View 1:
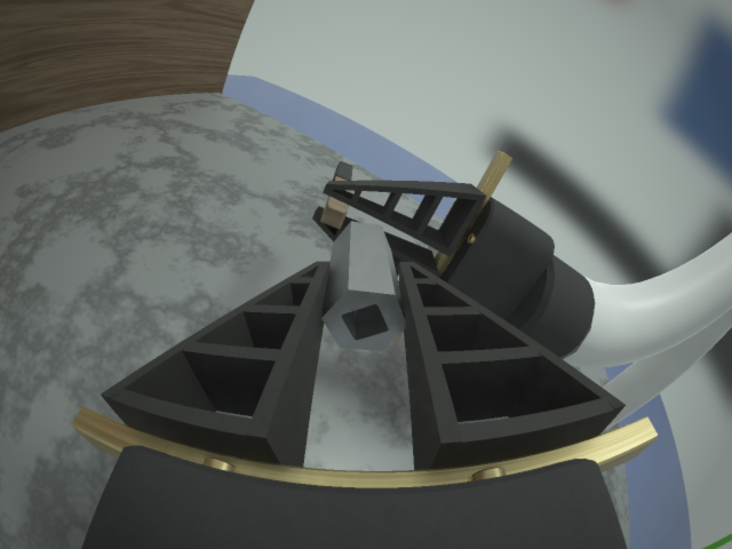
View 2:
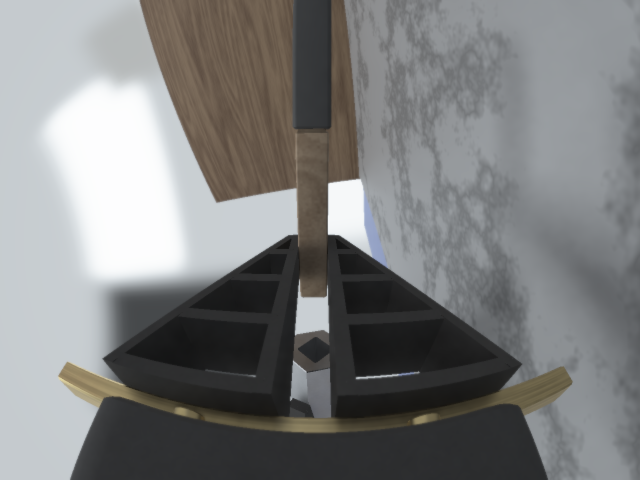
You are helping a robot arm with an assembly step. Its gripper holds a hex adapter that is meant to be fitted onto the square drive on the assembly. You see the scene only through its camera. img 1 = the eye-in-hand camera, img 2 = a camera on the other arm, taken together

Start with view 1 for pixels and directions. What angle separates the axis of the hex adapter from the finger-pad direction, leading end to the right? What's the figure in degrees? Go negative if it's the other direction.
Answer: -2.8
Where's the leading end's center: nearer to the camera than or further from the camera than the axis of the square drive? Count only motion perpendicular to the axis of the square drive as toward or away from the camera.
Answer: further
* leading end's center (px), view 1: x=362, y=246
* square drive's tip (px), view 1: x=333, y=217
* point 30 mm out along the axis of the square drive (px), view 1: x=327, y=248
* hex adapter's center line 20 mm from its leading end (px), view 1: x=363, y=273
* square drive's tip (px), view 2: x=313, y=292
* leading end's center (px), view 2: x=315, y=349
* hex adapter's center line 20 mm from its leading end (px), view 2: x=316, y=379
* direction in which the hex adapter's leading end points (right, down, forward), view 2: [0.00, -0.92, -0.40]
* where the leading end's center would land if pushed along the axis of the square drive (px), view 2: x=315, y=315
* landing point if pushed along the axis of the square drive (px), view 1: x=361, y=229
